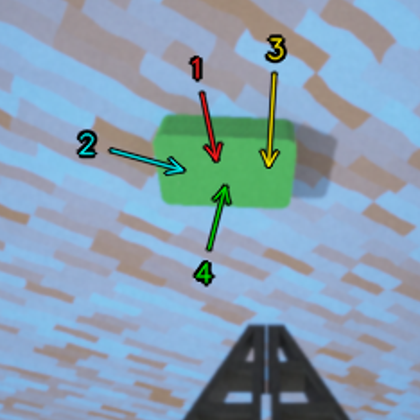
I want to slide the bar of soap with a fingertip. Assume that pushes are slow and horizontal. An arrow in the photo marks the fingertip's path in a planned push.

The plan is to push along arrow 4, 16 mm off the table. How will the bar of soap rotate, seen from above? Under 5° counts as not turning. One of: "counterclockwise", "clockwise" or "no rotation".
no rotation

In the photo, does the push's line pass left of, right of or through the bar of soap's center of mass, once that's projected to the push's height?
Through it

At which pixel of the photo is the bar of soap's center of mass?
(227, 163)

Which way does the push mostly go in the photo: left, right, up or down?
up

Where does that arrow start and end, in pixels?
From (209, 249) to (225, 187)
